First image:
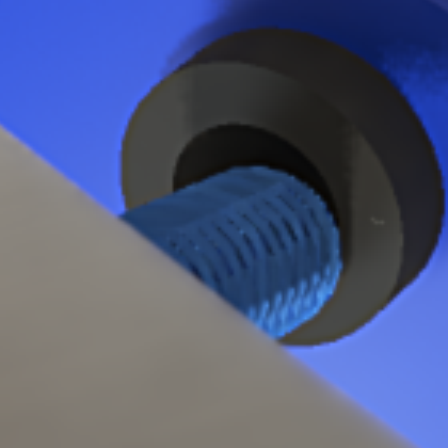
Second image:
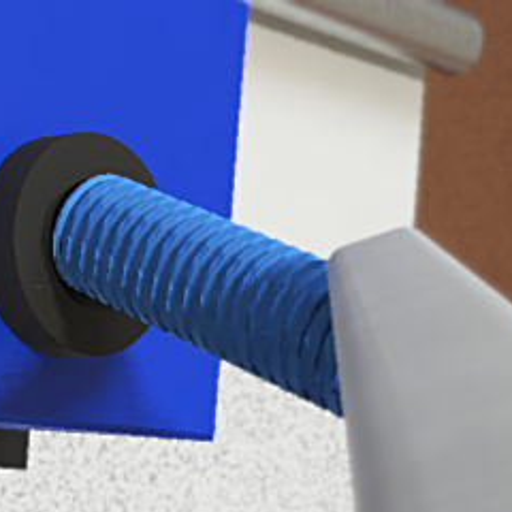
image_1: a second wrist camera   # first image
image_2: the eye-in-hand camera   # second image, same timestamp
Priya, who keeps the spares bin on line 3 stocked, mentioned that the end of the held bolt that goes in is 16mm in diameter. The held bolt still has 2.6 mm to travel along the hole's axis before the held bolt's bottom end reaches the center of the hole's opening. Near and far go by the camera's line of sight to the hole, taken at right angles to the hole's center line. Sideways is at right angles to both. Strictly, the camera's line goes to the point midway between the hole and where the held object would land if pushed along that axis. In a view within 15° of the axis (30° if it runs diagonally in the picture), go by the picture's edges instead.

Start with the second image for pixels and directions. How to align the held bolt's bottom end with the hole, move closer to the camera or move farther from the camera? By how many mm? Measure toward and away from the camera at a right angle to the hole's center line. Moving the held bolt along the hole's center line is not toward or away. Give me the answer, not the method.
3 mm farther
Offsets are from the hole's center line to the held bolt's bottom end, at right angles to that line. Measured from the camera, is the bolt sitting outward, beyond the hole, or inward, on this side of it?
Inward
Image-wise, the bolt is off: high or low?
High
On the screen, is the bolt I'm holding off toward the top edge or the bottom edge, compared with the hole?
top
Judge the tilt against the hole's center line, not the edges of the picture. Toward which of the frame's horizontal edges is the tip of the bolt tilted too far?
Toward the top edge
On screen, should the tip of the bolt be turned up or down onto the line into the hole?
down
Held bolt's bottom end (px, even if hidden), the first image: (260, 250)
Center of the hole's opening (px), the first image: (253, 209)
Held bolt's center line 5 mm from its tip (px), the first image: (236, 261)
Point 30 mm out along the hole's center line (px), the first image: (58, 374)
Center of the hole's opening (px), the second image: (97, 245)
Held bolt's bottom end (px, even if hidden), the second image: (95, 232)
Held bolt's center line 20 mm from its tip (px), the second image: (205, 281)
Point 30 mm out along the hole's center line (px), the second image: (276, 233)
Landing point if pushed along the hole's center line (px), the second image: (81, 233)
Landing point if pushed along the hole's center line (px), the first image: (275, 236)
